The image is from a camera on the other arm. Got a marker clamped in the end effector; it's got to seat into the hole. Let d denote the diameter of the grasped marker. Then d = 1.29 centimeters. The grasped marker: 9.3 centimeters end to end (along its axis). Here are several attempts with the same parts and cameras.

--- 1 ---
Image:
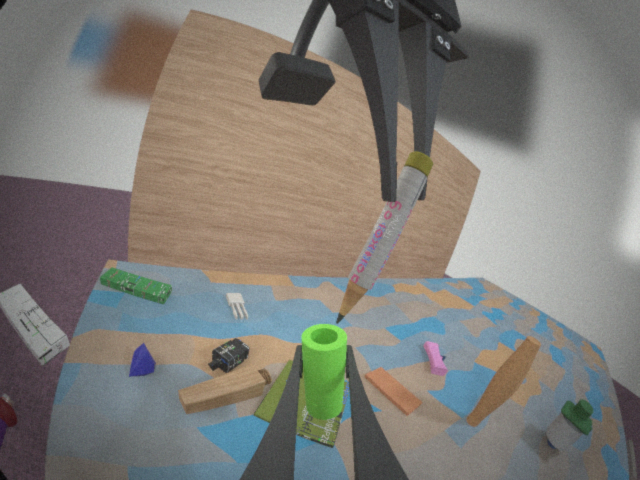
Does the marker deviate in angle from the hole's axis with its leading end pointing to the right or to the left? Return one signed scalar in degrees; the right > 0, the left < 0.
-26

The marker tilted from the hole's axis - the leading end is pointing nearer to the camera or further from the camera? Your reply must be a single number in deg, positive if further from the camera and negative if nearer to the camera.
-9

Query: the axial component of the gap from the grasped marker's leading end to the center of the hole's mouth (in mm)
1.5 mm

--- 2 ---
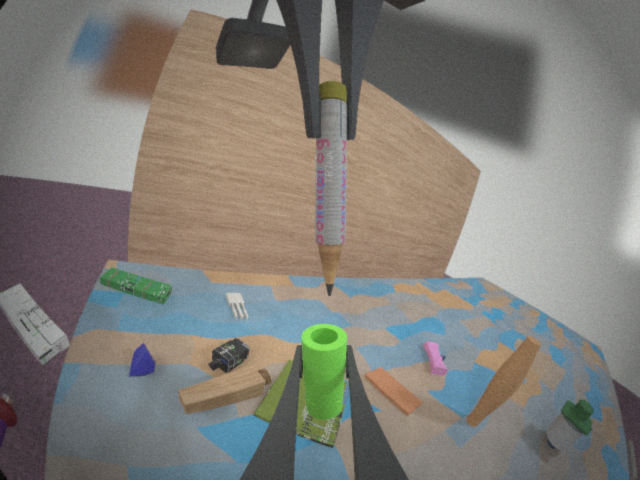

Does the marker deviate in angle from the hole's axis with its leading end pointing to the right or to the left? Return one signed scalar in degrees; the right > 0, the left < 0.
0

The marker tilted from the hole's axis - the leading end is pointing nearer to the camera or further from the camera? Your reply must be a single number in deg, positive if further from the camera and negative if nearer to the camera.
-6

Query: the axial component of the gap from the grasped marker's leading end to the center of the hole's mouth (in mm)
21.4 mm

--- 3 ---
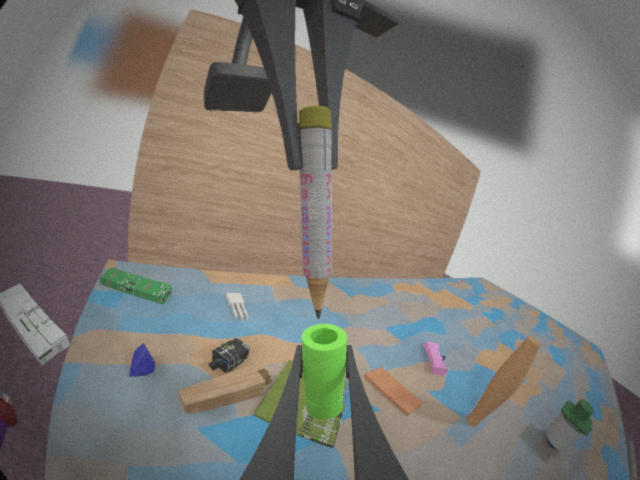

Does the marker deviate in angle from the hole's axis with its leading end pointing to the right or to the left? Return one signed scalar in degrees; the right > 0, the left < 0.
1

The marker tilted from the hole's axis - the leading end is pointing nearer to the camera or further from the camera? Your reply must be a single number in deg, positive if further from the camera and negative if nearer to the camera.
1

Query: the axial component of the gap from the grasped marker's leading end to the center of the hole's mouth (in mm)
7.5 mm

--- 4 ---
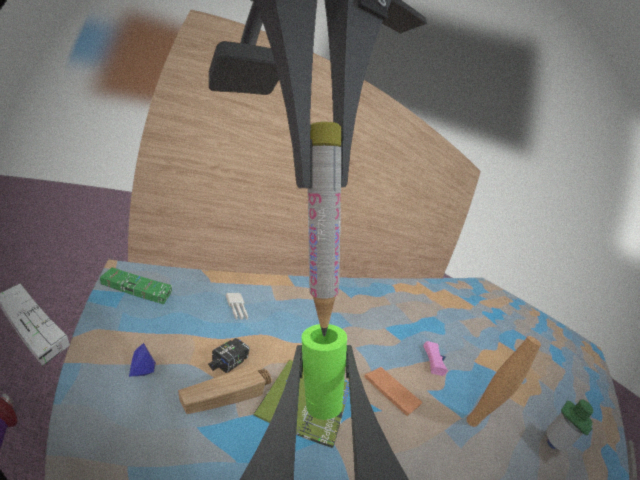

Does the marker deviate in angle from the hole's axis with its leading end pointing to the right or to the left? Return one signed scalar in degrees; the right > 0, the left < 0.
0

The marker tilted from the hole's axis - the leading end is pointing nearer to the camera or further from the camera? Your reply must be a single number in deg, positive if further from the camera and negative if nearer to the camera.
0

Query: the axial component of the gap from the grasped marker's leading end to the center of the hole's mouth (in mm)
0.2 mm

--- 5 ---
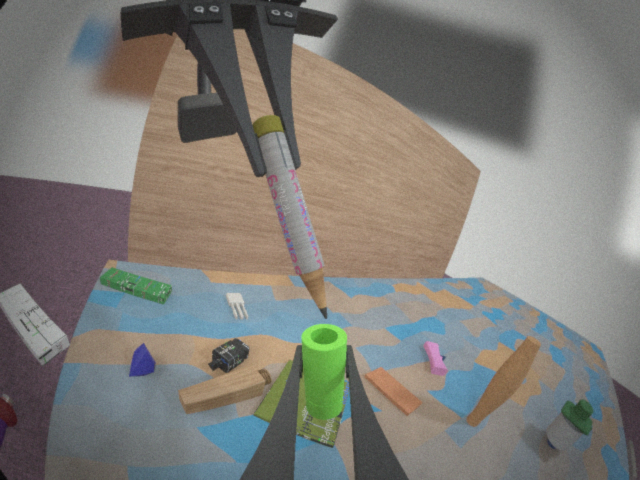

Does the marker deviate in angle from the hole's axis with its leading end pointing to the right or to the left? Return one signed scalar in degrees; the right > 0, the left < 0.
17

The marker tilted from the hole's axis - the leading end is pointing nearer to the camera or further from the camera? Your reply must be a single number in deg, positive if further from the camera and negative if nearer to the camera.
-9

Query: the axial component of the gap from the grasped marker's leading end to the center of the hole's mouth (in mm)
11.1 mm

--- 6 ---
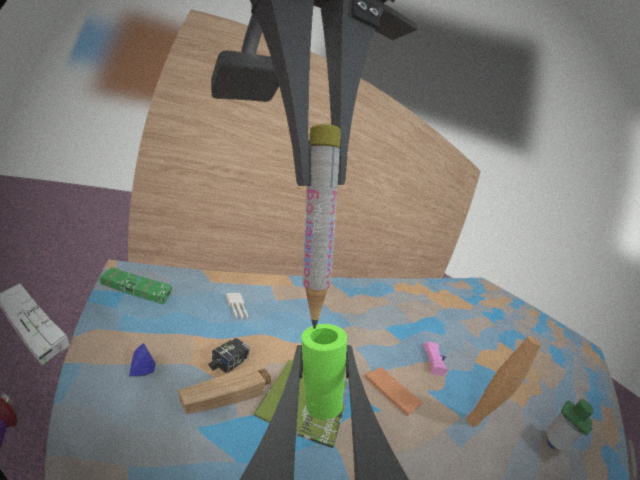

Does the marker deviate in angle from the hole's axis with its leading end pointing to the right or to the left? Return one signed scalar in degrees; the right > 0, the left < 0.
-3

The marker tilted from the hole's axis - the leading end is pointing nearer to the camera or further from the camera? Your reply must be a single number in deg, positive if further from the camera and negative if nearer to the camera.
-2

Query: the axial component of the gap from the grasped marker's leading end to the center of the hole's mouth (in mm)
1.0 mm

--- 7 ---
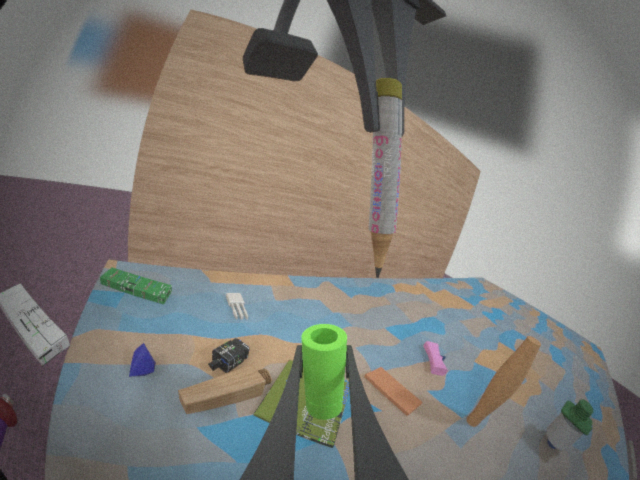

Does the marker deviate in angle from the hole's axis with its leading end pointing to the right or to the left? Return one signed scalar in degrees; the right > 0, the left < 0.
-2

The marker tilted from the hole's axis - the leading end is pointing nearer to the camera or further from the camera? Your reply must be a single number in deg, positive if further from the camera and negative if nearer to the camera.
2

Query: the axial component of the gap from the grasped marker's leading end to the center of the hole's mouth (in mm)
24.5 mm
